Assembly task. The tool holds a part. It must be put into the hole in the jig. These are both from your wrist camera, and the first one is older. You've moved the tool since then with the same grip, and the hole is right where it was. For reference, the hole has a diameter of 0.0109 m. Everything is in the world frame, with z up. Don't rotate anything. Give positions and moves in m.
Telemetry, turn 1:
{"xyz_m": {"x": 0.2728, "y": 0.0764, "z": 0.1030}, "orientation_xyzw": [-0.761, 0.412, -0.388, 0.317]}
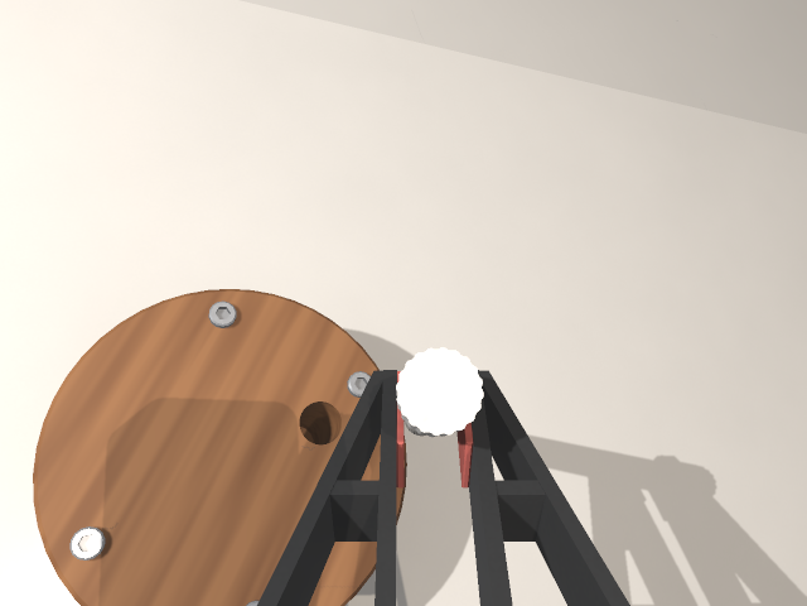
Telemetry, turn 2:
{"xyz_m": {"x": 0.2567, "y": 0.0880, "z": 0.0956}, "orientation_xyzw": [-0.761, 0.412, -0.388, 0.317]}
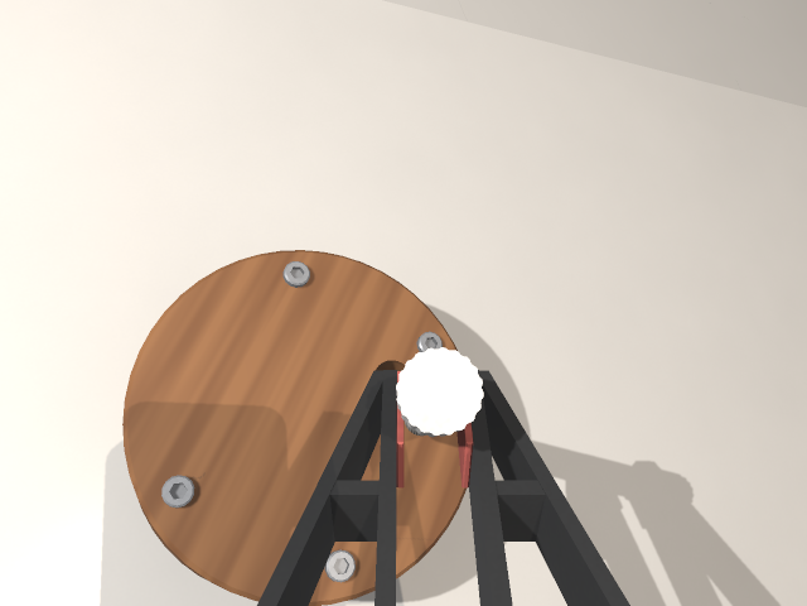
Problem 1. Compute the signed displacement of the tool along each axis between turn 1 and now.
{"x": -0.0161, "y": 0.0116, "z": -0.0074}

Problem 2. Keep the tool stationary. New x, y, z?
{"x": 0.2567, "y": 0.0880, "z": 0.0956}

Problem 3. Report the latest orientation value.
[-0.761, 0.412, -0.388, 0.317]
